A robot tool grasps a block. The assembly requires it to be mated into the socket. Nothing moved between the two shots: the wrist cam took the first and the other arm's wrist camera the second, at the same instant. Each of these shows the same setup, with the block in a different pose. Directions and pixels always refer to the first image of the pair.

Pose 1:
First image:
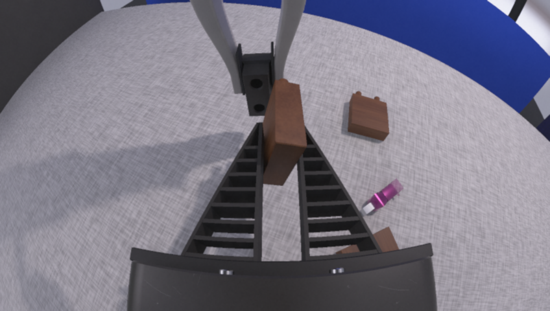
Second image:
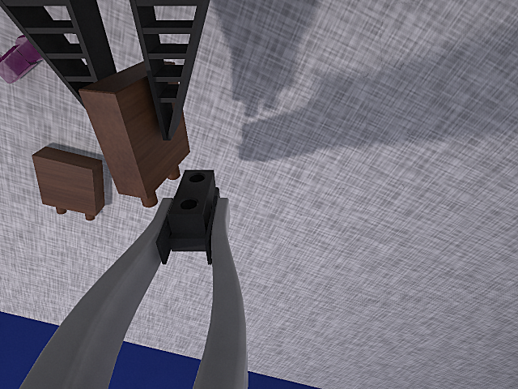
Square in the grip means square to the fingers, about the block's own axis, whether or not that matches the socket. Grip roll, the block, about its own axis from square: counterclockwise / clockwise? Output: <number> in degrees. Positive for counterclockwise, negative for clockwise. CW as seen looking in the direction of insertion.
-15
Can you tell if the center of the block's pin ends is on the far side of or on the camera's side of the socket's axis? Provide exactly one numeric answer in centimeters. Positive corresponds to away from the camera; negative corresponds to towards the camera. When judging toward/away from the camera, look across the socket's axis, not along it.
-0.40
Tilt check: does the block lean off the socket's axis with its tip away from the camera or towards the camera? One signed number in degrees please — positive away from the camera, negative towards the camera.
2
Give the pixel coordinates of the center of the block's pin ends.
[278, 95]
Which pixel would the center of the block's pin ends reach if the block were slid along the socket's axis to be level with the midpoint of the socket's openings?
[278, 93]

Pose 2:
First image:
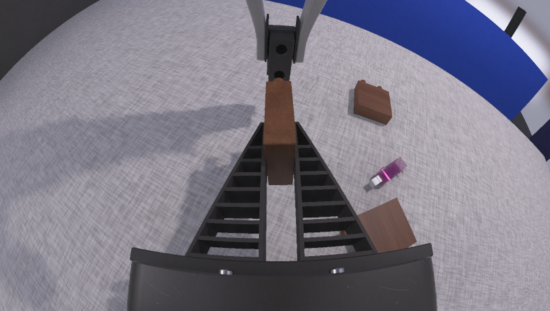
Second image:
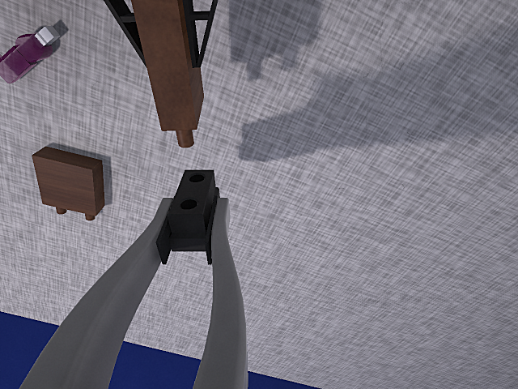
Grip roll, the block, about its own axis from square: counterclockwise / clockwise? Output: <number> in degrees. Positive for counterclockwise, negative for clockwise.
0
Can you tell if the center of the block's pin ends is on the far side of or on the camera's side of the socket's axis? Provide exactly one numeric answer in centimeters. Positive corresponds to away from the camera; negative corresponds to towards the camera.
0.78
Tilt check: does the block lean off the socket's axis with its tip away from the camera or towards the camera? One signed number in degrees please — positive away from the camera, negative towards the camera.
0
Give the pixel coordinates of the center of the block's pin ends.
[278, 95]
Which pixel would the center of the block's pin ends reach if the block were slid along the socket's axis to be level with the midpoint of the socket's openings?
[278, 72]

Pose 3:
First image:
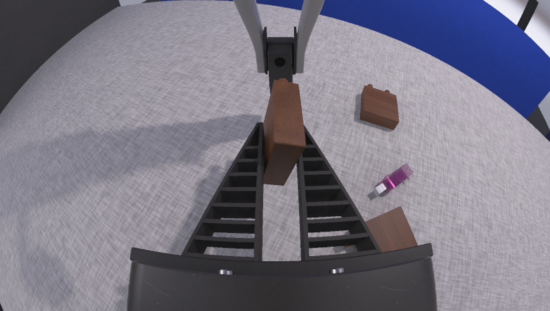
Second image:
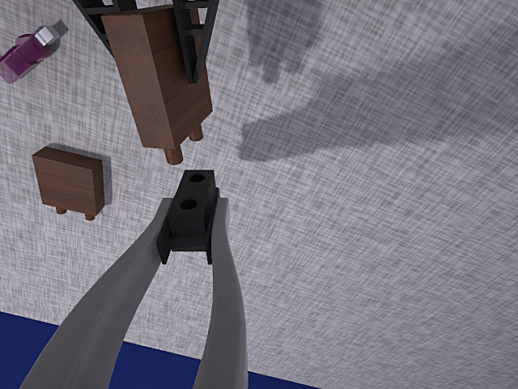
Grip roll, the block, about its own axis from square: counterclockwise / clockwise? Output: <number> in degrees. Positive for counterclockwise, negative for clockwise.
-13
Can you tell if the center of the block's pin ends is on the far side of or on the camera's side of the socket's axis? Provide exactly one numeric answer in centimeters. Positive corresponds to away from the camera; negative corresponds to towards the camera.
-0.01
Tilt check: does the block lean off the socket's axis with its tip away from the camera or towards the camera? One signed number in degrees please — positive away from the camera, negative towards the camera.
0
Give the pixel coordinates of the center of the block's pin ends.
[278, 95]
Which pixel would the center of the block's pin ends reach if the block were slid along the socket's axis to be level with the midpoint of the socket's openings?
[279, 75]
